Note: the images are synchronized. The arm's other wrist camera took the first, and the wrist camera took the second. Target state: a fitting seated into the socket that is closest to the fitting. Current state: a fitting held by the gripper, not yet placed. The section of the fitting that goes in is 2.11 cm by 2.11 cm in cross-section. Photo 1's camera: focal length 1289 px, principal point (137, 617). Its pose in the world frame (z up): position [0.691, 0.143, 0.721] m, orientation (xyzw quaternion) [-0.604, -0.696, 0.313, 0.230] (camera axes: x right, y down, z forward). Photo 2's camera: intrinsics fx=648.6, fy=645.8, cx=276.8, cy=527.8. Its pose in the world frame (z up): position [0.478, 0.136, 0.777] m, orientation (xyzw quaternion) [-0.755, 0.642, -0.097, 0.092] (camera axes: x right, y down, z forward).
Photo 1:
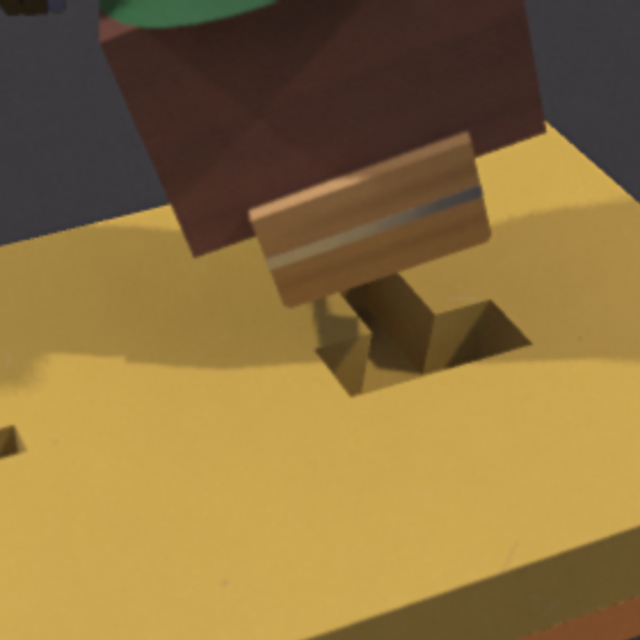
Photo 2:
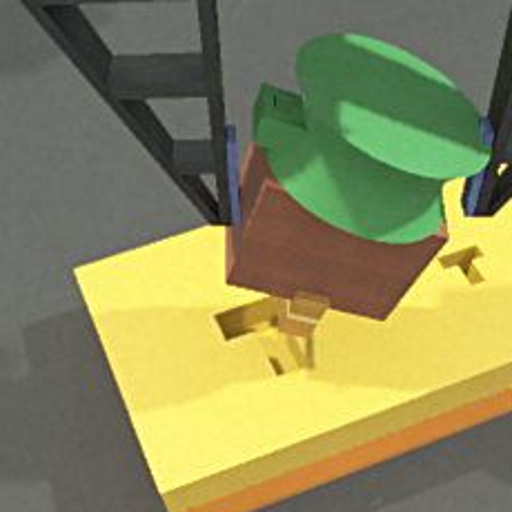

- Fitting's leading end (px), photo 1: (372, 218)
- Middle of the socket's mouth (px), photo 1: (391, 309)
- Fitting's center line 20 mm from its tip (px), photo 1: (320, 46)
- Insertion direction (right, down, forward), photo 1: [0.01, 0.63, 0.78]
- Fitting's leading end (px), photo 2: (290, 297)
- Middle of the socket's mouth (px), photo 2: (274, 334)
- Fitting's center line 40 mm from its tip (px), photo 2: (380, 136)
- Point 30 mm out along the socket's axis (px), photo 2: (270, 232)
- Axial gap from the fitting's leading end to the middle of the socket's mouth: 12 mm
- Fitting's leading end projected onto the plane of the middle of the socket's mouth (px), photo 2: (290, 333)
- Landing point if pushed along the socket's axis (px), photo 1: (358, 311)

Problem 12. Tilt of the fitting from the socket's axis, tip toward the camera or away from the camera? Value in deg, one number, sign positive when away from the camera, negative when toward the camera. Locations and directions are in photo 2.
+0.7

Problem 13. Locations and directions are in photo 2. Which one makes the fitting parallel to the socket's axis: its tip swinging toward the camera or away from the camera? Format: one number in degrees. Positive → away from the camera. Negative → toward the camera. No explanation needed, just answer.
-0.7

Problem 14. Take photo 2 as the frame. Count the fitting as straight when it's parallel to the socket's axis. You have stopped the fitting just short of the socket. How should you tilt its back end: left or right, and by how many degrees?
Left, 21.6°

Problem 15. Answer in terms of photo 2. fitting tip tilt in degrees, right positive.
-21.6

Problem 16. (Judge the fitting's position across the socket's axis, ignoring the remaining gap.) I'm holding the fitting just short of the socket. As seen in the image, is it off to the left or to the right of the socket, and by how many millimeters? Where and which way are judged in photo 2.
To the right, 4 mm

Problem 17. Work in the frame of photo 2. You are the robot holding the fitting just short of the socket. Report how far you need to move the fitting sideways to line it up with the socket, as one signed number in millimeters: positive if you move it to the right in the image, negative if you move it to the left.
-4 mm

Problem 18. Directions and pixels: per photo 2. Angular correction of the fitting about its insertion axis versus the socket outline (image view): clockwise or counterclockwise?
counterclockwise

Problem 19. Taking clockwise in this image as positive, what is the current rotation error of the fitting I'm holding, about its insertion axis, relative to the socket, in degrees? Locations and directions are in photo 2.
+20.7°

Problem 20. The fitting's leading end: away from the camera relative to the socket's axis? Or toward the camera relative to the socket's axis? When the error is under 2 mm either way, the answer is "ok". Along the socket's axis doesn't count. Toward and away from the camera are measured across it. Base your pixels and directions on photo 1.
ok

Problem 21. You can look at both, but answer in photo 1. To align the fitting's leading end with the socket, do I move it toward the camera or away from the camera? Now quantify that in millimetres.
Away, 1 mm

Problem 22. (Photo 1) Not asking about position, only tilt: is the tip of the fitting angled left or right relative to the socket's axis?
Right
